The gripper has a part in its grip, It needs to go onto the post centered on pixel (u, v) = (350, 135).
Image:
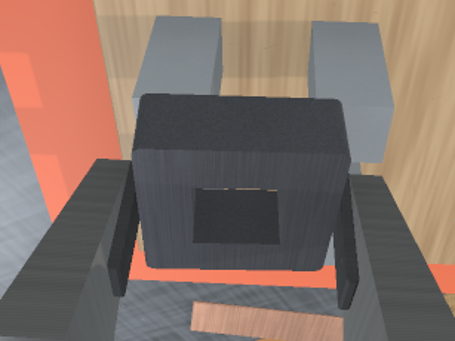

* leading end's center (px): (238,162)
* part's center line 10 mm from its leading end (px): (238,201)
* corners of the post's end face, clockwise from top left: (316,104), (394,107), (382,163), (310,160)
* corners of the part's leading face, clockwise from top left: (139,91), (343,98), (316,218), (152,215)
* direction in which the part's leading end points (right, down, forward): [-0.02, -0.75, 0.66]
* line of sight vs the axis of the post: 42 deg
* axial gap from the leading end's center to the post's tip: 12.4 mm
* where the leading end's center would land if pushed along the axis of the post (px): (241,122)
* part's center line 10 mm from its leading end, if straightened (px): (235,199)

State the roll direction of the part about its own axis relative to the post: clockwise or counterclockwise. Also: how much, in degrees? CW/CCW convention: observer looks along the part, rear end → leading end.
clockwise, 3 deg

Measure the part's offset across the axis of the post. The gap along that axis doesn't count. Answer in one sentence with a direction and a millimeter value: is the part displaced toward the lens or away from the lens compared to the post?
It is displaced 4.0 mm toward the lens.

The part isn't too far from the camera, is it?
No, it isn't.

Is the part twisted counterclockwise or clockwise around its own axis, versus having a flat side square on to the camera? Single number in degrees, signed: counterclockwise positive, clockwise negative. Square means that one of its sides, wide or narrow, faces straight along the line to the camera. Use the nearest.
-2

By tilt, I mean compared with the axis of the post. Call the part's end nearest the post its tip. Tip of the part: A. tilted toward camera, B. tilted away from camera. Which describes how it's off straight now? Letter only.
A

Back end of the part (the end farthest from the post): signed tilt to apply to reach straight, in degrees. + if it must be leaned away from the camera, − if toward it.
-5°

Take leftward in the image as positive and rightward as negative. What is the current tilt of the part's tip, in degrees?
3°

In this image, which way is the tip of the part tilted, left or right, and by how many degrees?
Left, 3 degrees

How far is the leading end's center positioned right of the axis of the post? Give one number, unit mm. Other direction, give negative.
-23.5

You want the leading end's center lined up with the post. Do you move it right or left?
right
